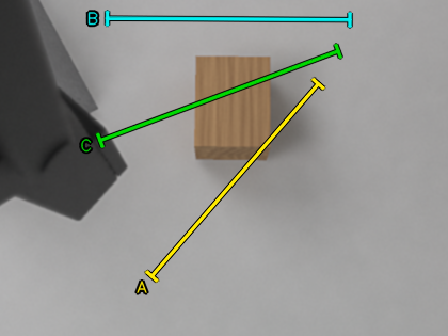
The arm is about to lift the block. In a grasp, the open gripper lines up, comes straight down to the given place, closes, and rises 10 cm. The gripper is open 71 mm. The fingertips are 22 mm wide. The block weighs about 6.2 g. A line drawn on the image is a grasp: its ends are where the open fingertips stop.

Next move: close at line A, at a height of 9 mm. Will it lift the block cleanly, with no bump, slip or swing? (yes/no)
no
